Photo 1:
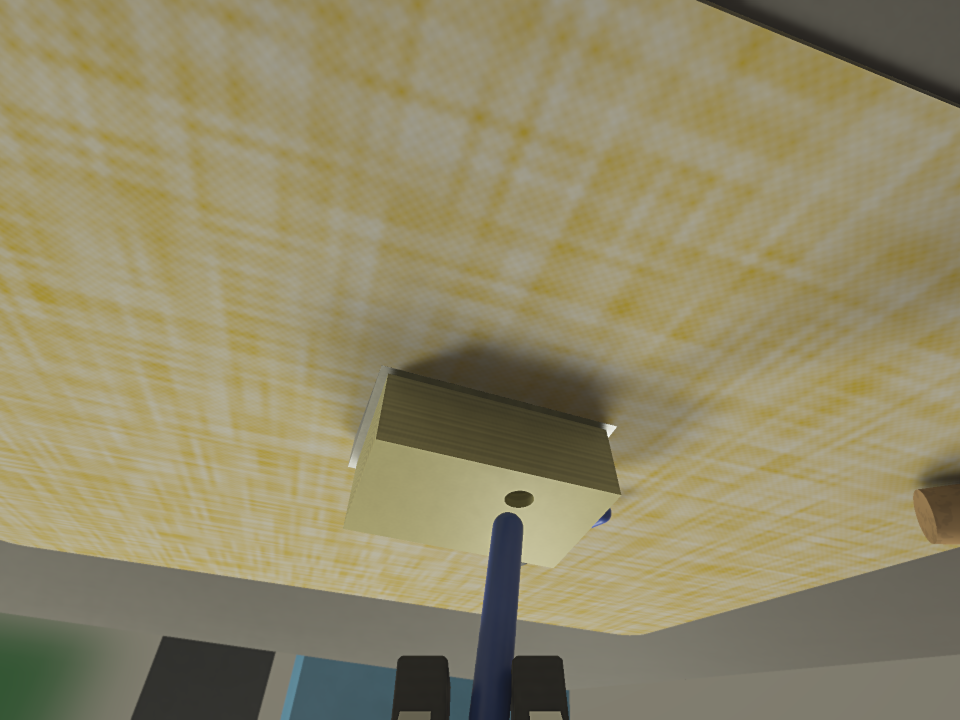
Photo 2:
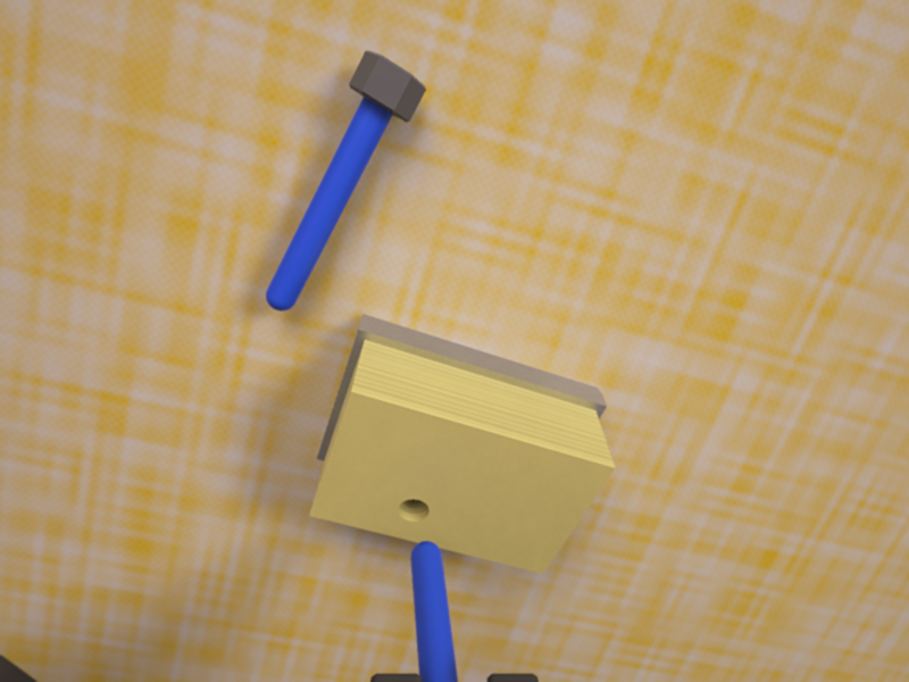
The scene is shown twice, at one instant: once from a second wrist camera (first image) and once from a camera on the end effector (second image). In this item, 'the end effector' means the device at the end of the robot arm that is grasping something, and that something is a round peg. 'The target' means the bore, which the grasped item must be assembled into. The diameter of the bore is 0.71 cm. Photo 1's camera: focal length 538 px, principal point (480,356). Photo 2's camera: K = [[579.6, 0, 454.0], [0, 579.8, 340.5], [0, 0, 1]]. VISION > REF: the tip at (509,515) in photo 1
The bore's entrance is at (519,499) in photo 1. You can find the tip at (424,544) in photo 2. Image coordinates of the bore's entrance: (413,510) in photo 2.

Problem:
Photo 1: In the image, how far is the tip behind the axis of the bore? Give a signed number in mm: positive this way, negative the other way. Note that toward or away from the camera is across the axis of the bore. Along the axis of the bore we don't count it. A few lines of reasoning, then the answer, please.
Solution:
Photo 1: tip at (509,515), bore at (519,499)
Photo 2: tip at (424,544), bore at (413,510)
Let g be the gap along the axis, d the offset away from photo 1's camera, and s the offset to the right in photo 1
s ≈ -2.5 mm
In photo 1 it looks 3.3 mm out along the axis: 0.83 g + 0.56 d + 0.01 s = 3.3
In photo 2 it looks 7.0 mm out along the axis: 0.73 g - 0.67 d + 0.11 s = 7.0
Solving: g = 6.5 mm, d = -3.7 mm
So: -3.7

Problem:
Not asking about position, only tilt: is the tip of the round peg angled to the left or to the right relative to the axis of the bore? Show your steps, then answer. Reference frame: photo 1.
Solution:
Tip at (509,515)
30 mm back along its center line: (495,657)
If it were straight, that would be at (516,660)
The difference has a component of 20.6 px to the left
At about 5.52 px/mm, that's 20.6 / 5.52 = 3.7 mm
Its tail end leans asin(3.7 / 30) = 7° that way, so its tip points to the right
So: Right

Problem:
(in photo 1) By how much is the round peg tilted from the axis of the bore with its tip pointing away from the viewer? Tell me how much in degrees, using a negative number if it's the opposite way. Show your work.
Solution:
Tip at (509,515)
30 mm back along its center line: (495,657)
If it were straight, that would be at (516,660)
The difference has a component of 2.5 px toward the viewer
At about 2.11 px/mm, that's 2.5 / 2.11 = 1.2 mm
Its tail end leans asin(1.2 / 30) = 2° that way, so its tip points away from the viewer
So: 2
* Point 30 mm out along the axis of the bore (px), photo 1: (527,631)
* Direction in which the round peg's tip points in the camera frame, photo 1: [0.13, -0.63, 0.77]
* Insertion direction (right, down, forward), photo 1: [0.00, -0.66, 0.75]
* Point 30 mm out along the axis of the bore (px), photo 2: (403,635)
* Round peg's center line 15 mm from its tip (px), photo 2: (431,606)
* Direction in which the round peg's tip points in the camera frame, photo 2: [-0.13, -0.53, 0.84]
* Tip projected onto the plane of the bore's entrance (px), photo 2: (426,521)
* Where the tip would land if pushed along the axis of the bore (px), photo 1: (508,490)

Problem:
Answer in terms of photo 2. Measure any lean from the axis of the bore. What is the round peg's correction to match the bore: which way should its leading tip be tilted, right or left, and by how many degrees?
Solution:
Right, 7 degrees
